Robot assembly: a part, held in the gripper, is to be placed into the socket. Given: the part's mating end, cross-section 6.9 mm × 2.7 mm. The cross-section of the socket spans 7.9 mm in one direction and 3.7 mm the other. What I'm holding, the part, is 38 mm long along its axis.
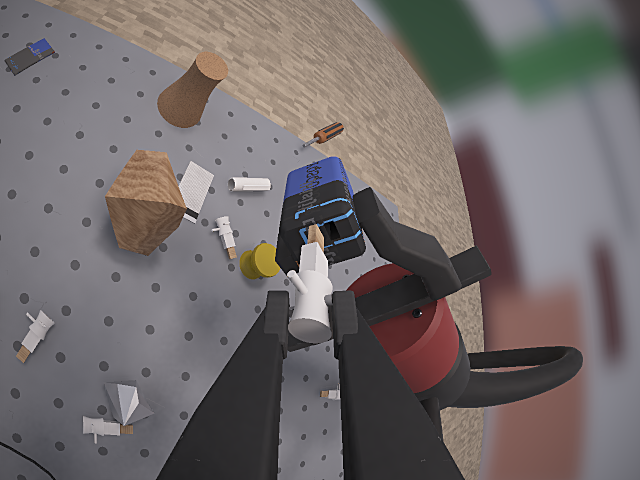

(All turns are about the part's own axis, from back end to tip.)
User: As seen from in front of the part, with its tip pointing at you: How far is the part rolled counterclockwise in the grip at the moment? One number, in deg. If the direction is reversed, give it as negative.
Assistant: -23

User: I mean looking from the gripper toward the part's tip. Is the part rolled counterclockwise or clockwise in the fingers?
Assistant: Counterclockwise
